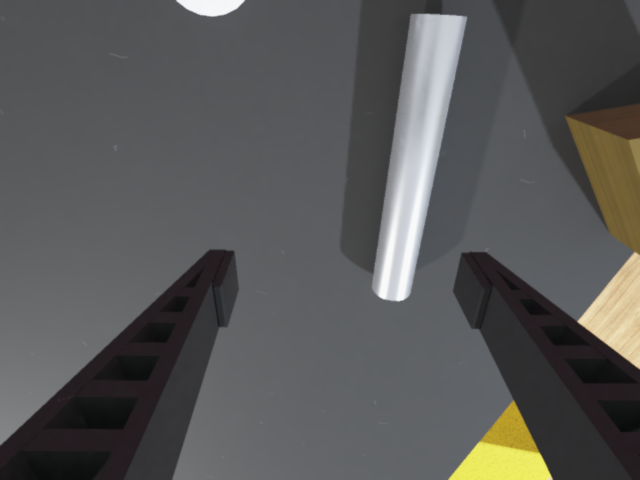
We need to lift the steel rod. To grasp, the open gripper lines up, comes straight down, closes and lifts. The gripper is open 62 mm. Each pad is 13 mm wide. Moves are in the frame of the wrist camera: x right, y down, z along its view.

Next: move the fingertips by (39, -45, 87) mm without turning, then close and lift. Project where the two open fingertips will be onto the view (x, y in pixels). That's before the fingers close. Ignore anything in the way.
(351, 168) and (473, 169)

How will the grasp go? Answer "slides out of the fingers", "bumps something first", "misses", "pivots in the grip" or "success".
success

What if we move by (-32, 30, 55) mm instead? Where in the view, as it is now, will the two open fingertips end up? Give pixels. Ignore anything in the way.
(189, 331) and (335, 332)

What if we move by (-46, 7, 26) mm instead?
(121, 285) and (299, 287)
